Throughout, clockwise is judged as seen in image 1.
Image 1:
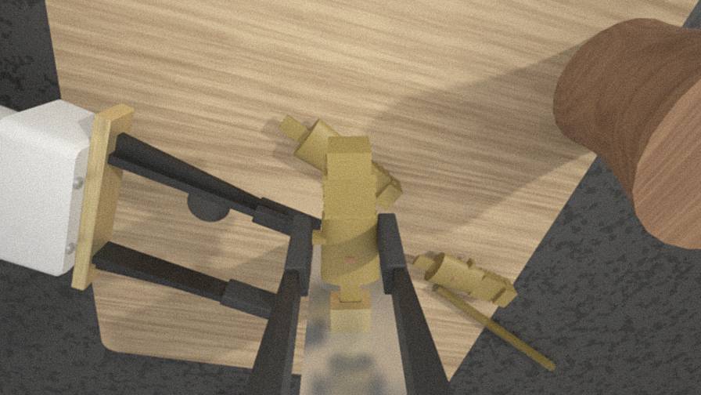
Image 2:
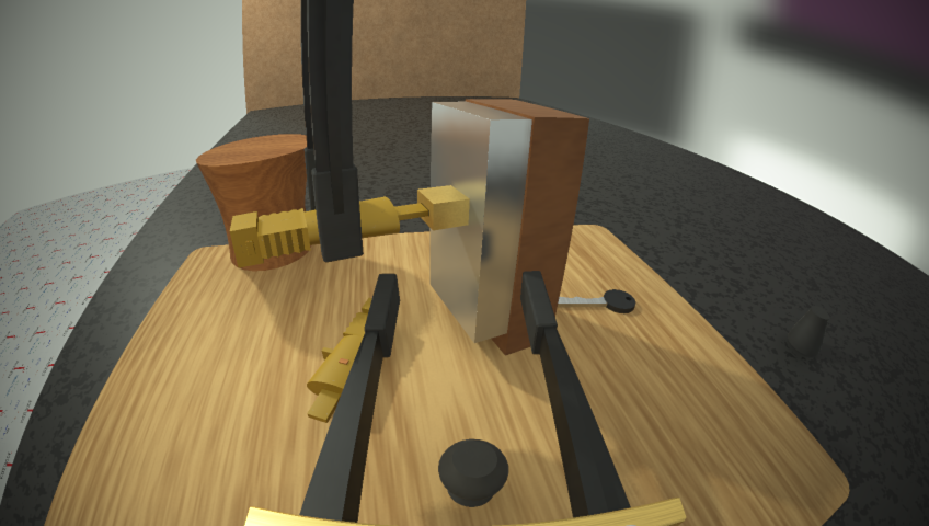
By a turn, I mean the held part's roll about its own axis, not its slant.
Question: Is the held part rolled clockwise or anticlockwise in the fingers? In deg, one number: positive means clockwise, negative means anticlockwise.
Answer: 0
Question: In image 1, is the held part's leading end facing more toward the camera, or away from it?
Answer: Away
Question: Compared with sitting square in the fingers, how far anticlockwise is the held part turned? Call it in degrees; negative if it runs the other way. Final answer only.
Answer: 0
